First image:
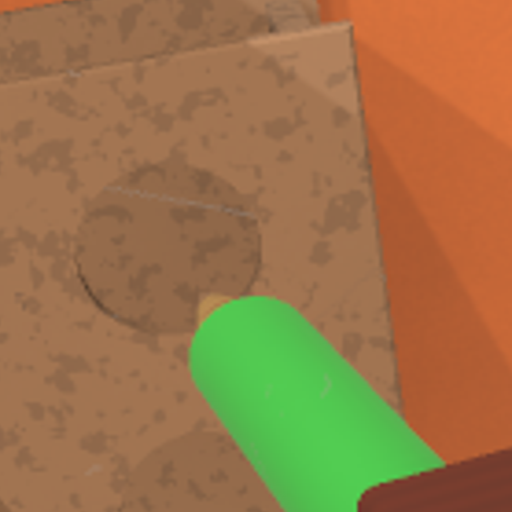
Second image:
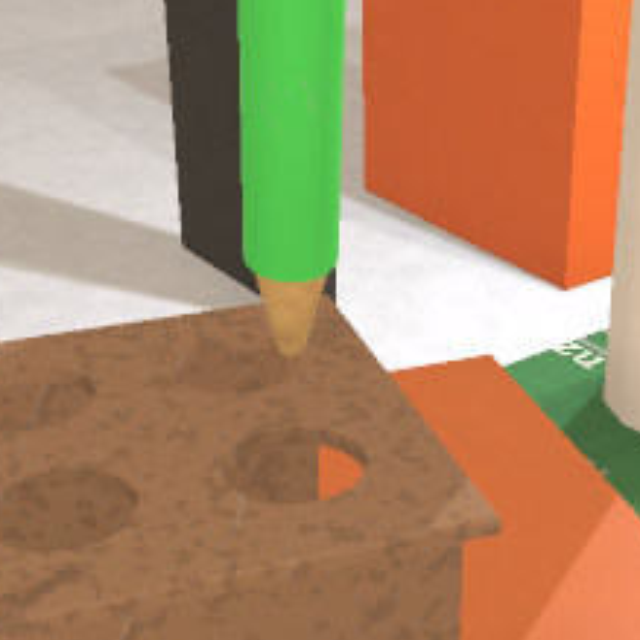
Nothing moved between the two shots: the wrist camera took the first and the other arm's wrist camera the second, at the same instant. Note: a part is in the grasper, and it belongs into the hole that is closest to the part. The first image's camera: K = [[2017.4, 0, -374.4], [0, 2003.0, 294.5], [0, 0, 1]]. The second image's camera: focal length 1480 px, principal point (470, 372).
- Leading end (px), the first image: (204, 297)
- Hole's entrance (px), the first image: (167, 250)
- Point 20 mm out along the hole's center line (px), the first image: (173, 320)
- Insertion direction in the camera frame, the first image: [0.22, -0.30, 0.93]
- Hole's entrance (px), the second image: (294, 464)
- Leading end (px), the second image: (290, 376)
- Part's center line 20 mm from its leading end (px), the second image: (291, 217)
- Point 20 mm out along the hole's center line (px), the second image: (288, 302)
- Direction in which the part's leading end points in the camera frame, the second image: [-0.08, 0.78, 0.62]
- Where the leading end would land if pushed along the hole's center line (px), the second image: (294, 476)
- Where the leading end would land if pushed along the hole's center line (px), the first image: (198, 254)
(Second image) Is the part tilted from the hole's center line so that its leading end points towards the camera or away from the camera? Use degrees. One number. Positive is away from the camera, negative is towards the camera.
11
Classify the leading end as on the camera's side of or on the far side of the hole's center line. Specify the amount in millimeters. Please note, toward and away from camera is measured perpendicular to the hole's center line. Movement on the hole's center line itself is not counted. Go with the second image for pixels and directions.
2.6 mm to the camera's side
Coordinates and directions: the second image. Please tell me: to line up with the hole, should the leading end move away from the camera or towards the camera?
Away
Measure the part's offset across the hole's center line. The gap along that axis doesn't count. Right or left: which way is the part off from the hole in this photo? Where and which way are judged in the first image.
It's off to the right.
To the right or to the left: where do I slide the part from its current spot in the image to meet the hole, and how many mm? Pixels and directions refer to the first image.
To the left, 2.5 mm
